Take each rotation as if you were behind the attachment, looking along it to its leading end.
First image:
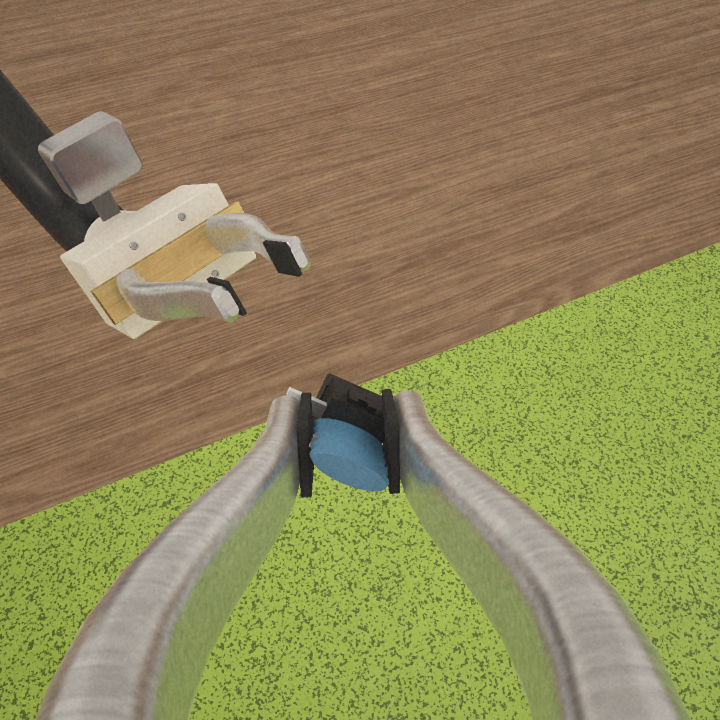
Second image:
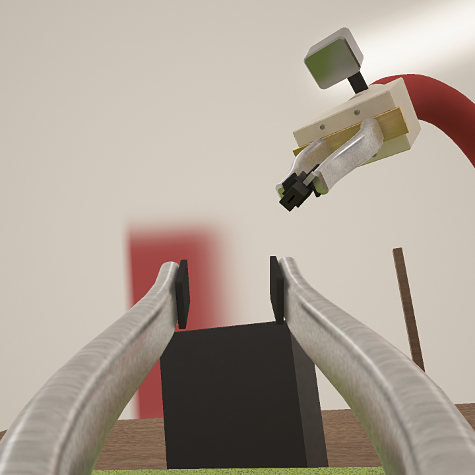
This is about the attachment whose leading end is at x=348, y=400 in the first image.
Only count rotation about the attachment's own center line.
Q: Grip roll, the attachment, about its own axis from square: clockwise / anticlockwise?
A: Clockwise
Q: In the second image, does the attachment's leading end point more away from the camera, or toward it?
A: Toward
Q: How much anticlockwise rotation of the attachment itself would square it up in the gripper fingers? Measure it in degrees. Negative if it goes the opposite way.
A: 27
